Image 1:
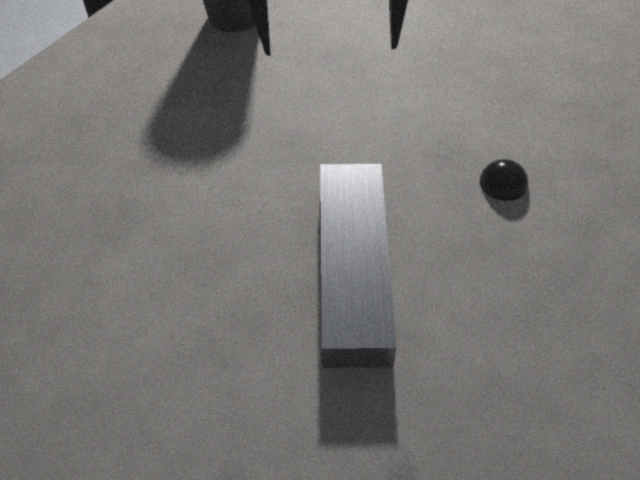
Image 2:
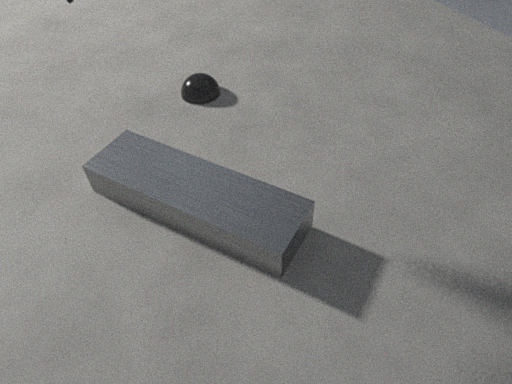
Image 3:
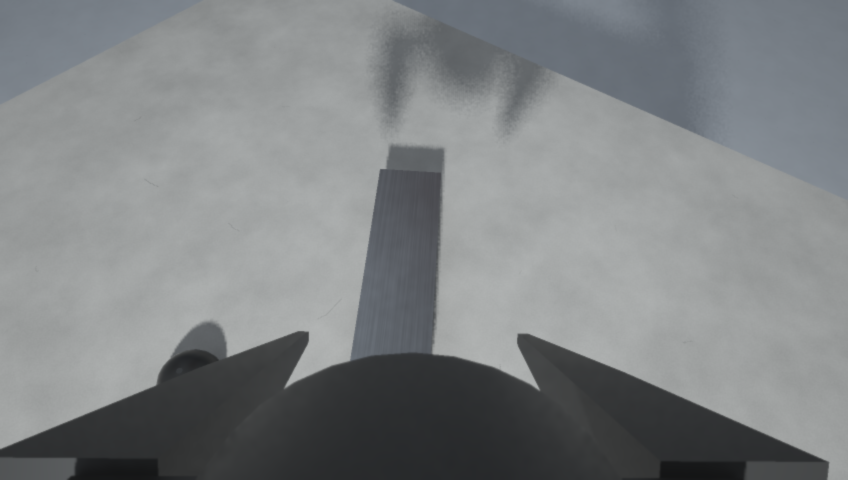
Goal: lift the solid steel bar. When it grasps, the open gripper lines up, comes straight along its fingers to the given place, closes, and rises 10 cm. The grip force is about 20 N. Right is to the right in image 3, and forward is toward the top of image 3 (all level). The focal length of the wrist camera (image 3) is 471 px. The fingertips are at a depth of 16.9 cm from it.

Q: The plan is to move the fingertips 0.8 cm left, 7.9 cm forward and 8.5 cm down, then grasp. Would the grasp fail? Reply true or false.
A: true

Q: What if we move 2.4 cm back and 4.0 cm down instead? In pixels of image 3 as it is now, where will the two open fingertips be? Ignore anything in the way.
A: (318, 432) and (505, 434)

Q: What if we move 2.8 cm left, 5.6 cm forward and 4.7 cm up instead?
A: (223, 127) and (443, 131)
